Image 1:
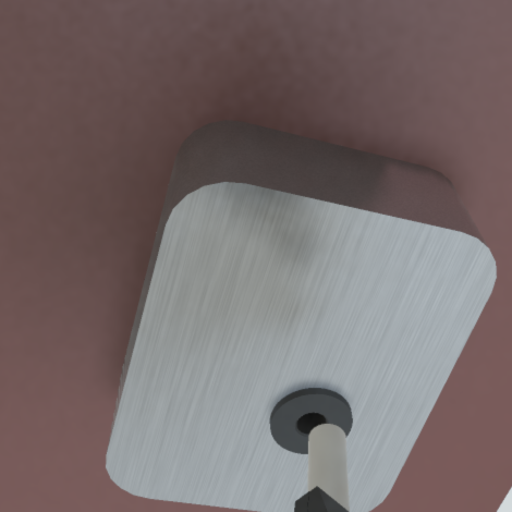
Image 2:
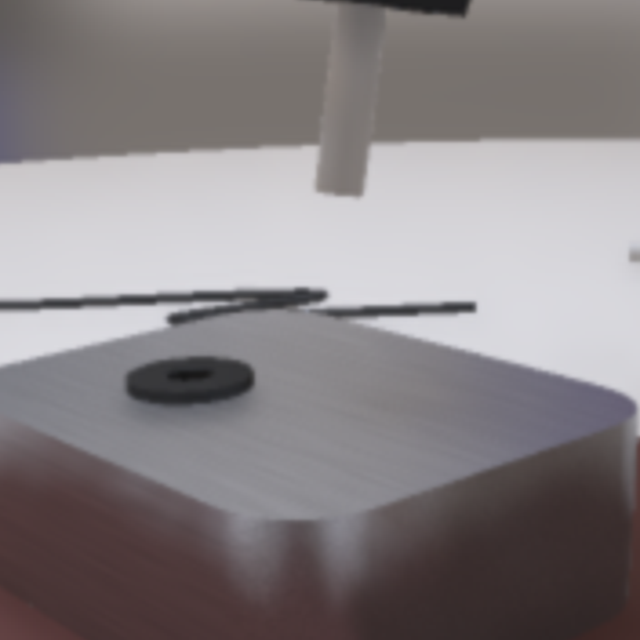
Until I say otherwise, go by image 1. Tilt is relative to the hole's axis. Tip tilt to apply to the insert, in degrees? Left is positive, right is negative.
+5°
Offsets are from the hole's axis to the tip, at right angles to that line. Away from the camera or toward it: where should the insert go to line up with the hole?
Away from it
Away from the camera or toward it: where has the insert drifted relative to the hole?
Toward it
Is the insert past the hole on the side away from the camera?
No
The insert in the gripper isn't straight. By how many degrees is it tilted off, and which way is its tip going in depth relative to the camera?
7°, tip away from the camera
